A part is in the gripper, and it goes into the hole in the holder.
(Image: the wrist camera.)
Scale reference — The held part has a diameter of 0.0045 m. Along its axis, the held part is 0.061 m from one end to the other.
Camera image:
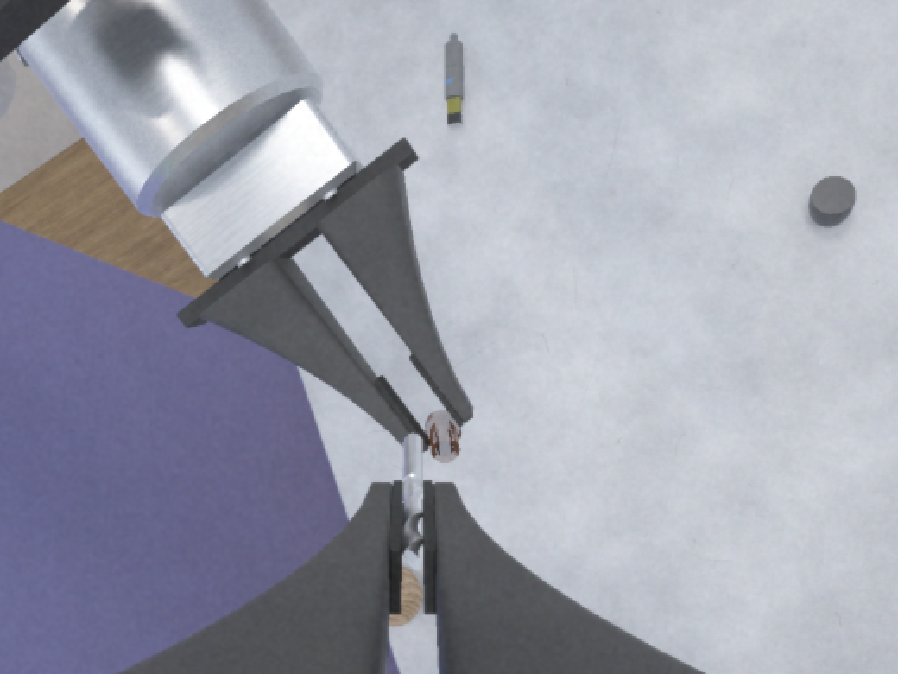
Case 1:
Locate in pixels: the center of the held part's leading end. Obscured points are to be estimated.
(412, 441)

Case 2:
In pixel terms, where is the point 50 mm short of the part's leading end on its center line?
(412, 531)

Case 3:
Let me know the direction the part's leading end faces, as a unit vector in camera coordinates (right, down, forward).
[0.00, -0.24, 0.97]

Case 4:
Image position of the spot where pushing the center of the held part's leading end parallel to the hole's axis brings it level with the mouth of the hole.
(413, 387)

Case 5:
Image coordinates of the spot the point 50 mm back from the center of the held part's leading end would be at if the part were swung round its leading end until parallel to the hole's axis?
(412, 531)

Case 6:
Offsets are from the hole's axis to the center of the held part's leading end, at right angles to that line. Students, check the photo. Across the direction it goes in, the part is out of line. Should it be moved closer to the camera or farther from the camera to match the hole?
Farther

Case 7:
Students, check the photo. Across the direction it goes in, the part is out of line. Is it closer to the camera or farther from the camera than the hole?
Closer

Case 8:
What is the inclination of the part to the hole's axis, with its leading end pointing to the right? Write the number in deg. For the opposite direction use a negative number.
0

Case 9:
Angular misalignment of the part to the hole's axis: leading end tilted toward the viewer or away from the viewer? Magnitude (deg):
0°

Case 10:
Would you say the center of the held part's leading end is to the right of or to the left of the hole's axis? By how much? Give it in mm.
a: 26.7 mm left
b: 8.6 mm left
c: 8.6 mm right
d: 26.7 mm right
b

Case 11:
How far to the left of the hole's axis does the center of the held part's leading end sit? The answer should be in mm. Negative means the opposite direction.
8.6
